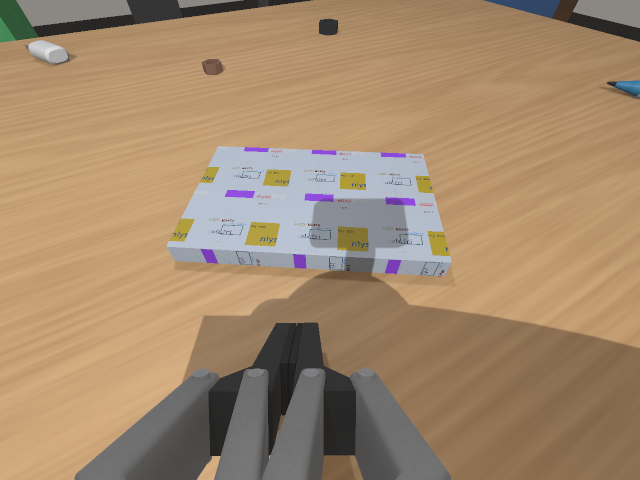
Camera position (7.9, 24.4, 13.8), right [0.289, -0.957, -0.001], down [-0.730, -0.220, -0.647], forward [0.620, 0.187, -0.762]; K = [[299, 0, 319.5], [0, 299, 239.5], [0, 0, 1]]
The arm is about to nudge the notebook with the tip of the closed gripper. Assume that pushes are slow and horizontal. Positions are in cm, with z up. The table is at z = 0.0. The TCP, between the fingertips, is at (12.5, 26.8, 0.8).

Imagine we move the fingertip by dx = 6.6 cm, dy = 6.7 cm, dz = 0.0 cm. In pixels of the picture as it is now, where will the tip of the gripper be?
(231, 211)

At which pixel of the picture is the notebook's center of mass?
(313, 201)

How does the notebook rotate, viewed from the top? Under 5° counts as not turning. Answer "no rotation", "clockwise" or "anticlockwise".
clockwise
